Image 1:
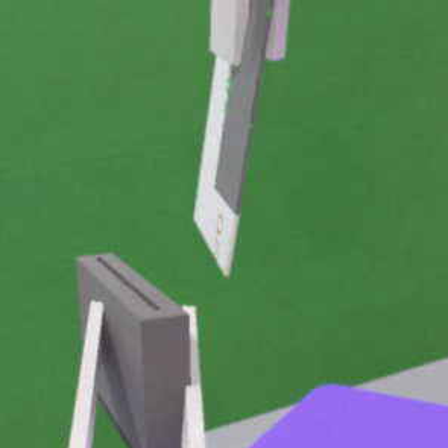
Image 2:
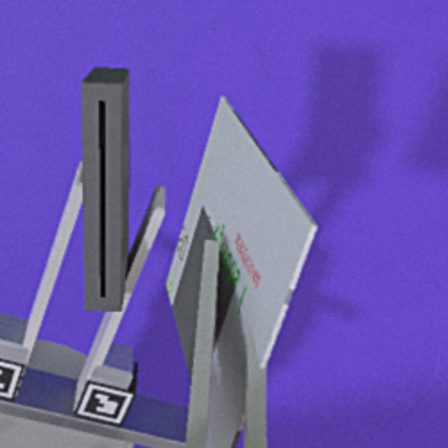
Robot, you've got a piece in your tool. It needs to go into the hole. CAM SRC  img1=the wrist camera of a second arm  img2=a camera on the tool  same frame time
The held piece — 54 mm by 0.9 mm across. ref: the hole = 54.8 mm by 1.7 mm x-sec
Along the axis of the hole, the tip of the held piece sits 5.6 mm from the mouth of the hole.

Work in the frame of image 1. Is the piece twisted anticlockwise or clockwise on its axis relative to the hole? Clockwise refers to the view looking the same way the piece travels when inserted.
clockwise
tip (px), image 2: (193, 194)
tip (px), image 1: (209, 244)
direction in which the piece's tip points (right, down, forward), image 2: [-0.18, -0.47, 0.87]
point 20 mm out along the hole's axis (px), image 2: (95, 224)
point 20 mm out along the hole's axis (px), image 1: (119, 197)
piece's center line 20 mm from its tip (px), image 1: (220, 165)
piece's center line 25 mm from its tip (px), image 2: (208, 230)
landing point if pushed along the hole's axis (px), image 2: (193, 189)
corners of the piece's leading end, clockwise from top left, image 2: (219, 100), (223, 101), (170, 279), (167, 278)
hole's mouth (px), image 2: (102, 203)

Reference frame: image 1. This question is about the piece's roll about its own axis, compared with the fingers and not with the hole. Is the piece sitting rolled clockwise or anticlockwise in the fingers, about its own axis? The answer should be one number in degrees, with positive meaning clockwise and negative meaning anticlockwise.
14

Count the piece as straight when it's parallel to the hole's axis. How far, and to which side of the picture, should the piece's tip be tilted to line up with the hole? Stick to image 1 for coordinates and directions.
9° to the right

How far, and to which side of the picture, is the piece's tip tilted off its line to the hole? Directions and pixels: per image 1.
9° to the left
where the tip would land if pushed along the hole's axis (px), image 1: (209, 265)

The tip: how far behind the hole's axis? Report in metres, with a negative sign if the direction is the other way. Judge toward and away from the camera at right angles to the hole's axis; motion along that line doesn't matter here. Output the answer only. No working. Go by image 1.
0.0124

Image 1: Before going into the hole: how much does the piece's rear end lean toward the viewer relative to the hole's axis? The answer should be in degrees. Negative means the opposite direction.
3

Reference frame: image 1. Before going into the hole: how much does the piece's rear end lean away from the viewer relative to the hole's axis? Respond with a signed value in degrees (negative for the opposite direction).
-3
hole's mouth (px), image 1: (123, 280)

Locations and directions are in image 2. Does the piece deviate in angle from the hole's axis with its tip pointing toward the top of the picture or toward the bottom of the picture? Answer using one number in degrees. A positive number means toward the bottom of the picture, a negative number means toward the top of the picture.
-6

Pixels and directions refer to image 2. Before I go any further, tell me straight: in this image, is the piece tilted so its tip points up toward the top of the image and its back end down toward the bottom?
Yes

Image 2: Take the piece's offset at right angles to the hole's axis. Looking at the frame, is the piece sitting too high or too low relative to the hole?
Too high

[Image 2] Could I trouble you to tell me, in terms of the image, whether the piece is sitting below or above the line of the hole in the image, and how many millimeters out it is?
Above, 3.5 mm
